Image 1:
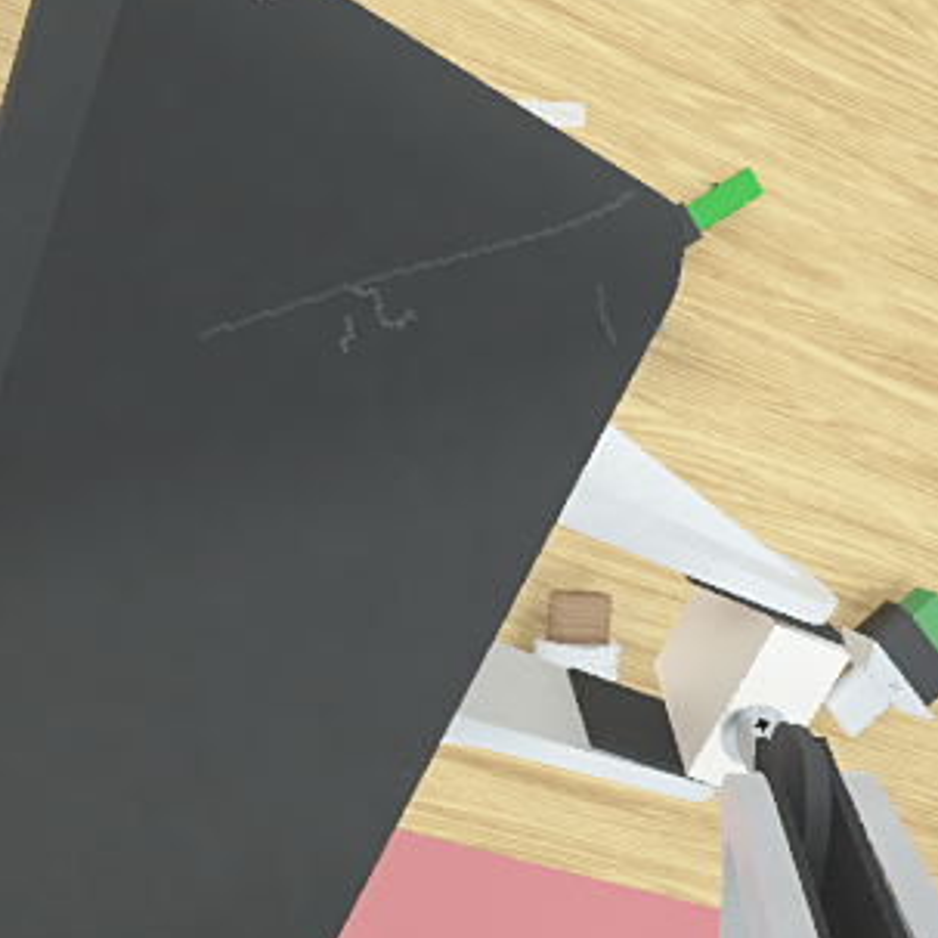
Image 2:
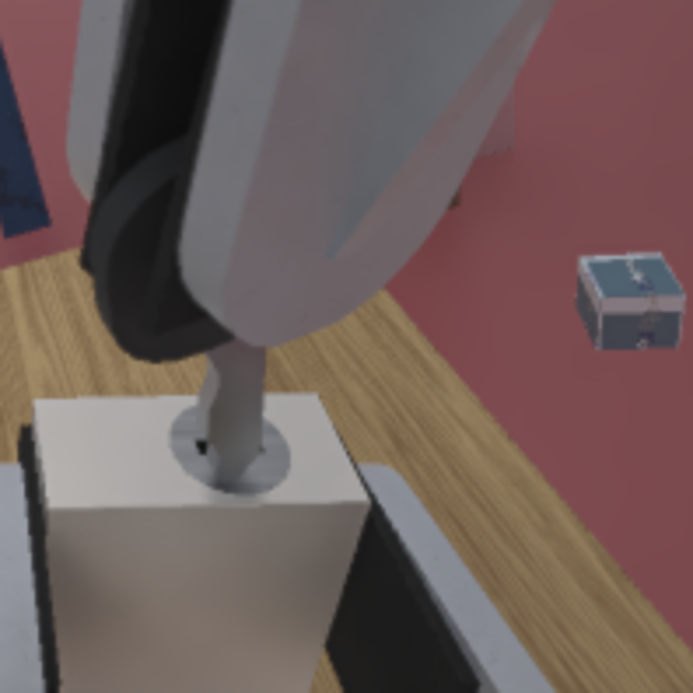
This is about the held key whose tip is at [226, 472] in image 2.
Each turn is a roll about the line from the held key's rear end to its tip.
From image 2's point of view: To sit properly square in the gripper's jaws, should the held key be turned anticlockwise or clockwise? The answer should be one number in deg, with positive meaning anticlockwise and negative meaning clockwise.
+9
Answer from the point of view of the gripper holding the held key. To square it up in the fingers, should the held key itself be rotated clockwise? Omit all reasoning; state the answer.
No
